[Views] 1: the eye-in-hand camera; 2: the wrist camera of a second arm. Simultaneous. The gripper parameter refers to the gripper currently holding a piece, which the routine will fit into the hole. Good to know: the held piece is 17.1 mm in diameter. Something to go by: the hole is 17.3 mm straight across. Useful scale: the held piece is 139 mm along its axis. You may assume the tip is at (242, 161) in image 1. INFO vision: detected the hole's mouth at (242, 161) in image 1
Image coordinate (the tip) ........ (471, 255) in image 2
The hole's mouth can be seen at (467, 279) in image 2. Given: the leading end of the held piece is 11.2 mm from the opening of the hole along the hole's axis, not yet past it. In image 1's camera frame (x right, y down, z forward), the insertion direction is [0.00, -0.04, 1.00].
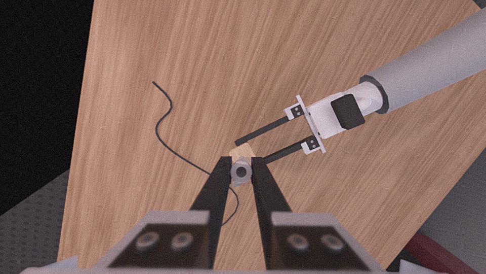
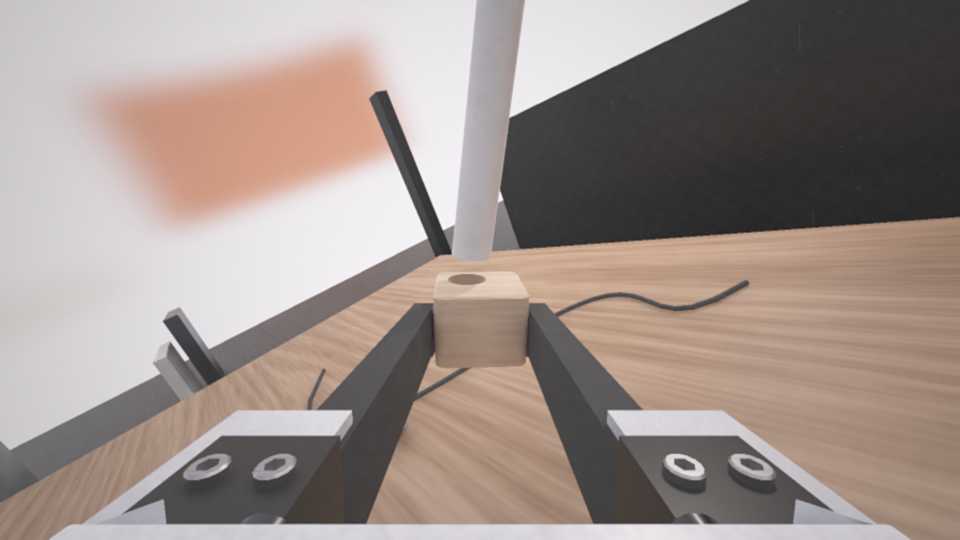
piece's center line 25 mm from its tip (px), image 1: (241, 162)
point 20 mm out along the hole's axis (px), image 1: (242, 164)
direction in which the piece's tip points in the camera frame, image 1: [0.00, 0.08, 1.00]
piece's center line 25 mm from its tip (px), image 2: (477, 198)
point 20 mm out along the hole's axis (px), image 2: (467, 235)
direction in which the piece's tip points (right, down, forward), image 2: [-0.12, 0.94, 0.31]
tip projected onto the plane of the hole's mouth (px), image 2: (471, 279)
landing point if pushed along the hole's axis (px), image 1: (242, 160)

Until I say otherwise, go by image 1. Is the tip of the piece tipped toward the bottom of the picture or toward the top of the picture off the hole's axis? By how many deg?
6.9° down

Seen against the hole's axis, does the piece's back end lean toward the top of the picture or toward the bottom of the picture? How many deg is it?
6.9° up

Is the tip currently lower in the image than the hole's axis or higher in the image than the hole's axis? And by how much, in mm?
2 mm higher
